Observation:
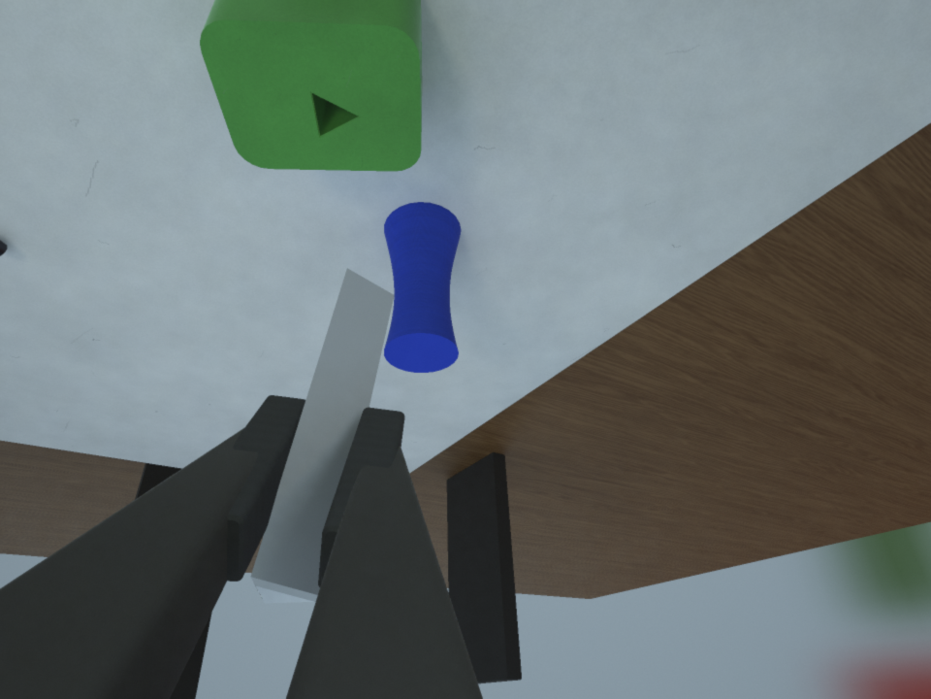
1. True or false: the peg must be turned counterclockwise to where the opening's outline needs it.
True

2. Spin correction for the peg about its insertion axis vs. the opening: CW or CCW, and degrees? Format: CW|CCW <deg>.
CCW 5

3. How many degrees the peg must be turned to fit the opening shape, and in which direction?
5° counterclockwise

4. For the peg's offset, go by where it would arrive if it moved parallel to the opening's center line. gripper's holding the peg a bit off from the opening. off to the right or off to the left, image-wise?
to the right

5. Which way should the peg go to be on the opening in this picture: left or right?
left

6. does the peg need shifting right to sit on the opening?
no

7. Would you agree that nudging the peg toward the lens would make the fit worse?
Yes

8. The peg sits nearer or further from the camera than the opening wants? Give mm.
Nearer, 4 mm.

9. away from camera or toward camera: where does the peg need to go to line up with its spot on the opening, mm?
away from camera, 4 mm

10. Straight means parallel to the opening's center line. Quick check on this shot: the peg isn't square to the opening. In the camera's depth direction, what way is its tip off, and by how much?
Away from the camera, 5°

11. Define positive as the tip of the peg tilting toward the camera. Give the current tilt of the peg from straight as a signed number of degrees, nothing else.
-5

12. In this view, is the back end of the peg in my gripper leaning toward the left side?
Yes

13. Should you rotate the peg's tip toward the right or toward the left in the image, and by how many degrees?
Toward the left, 8°
